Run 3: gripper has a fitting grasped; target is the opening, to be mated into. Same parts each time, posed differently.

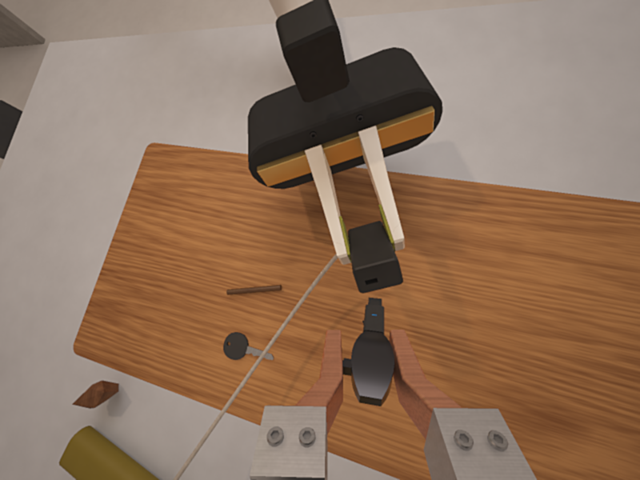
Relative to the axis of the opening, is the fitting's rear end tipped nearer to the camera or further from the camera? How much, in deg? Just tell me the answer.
Further, 1 degree

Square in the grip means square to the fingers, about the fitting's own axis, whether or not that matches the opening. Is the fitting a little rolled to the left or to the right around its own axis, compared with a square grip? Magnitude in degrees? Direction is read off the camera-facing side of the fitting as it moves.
0 degrees

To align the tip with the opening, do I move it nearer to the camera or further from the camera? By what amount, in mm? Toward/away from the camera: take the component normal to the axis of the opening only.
Nearer, 1.3 mm

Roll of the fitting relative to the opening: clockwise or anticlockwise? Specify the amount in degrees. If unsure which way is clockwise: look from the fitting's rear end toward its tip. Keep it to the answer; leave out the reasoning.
Clockwise, 16 degrees
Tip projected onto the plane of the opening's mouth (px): (371,283)
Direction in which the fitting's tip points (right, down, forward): [0.20, -0.48, 0.85]

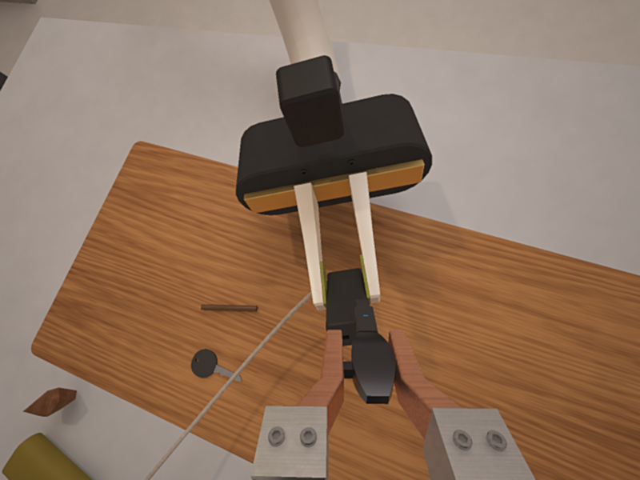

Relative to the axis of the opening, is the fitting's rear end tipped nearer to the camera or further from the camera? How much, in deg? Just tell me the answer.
0 degrees

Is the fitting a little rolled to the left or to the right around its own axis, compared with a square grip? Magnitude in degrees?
0 degrees

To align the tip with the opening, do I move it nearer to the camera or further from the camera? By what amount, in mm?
Further, 23.4 mm

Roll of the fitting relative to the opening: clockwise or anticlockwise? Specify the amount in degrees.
Clockwise, 9 degrees
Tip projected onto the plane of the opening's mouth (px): (362,300)
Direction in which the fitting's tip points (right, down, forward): [0.04, -0.45, 0.89]

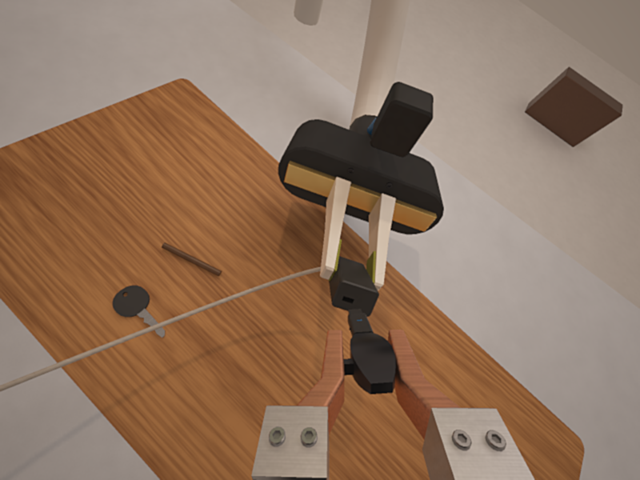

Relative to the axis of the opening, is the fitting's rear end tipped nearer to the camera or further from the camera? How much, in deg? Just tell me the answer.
Further, 1 degree

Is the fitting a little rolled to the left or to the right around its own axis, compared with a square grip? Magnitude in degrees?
0 degrees

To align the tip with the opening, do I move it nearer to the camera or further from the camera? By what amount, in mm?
Further, 2.5 mm

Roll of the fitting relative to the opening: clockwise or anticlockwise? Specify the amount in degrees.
Anticlockwise, 21 degrees
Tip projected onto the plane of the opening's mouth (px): (349,295)
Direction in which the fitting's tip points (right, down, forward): [-0.05, -0.24, 0.97]

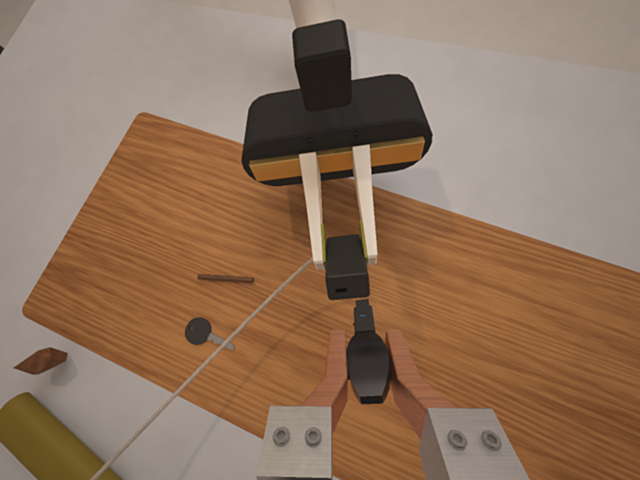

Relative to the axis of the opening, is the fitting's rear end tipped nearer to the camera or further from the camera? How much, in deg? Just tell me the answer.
0 degrees

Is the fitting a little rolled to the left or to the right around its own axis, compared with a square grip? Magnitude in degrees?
Left, 9 degrees

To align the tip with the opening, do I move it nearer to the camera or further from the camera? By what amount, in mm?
Further, 6.4 mm

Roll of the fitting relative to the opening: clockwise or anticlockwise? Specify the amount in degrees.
Anticlockwise, 3 degrees
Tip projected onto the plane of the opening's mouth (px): (358,279)
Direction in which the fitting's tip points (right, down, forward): [0.08, -0.45, 0.89]

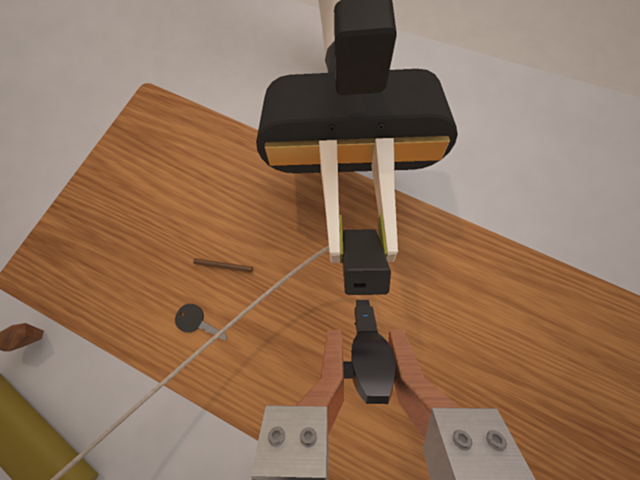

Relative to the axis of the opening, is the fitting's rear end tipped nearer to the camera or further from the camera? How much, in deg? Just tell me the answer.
0 degrees

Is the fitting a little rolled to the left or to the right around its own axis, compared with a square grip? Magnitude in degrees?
0 degrees

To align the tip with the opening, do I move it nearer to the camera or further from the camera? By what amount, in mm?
0.0 mm

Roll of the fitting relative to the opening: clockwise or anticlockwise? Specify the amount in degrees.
0 degrees
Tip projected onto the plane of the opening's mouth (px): (359,285)
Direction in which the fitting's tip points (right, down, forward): [0.04, -0.45, 0.89]

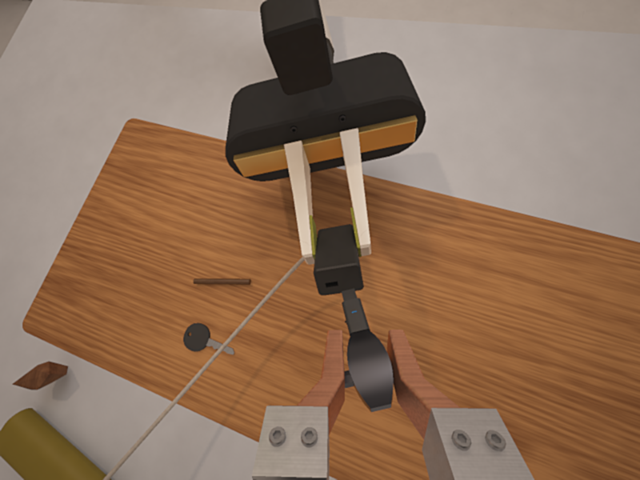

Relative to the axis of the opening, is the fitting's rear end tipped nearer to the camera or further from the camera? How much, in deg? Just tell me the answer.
Further, 17 degrees

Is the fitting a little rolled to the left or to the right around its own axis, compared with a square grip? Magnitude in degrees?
Left, 8 degrees

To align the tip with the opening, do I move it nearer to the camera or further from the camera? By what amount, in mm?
Further, 3.3 mm

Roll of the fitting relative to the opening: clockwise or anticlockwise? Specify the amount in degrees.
0 degrees
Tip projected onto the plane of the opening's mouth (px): (346,278)
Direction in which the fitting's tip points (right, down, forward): [-0.15, -0.66, 0.73]

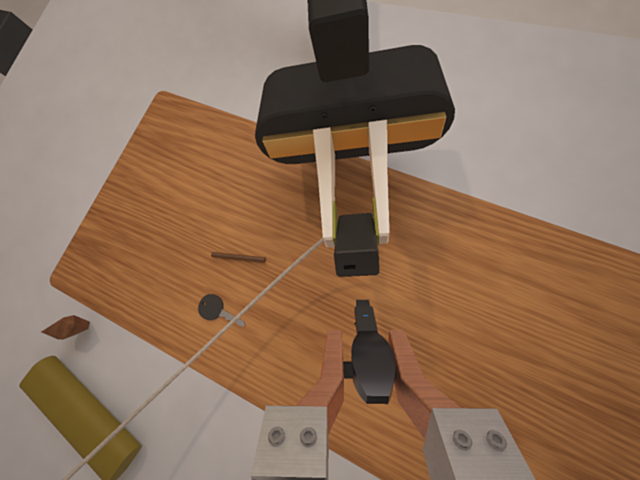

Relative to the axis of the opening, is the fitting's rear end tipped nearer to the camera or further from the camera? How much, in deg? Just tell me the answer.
Nearer, 2 degrees

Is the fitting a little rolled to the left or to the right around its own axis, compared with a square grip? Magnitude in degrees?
0 degrees

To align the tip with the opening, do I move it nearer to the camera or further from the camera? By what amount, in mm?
Nearer, 5.6 mm

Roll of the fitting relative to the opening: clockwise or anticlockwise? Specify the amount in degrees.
Clockwise, 6 degrees
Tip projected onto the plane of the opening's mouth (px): (361,275)
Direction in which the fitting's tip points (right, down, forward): [0.04, -0.45, 0.89]
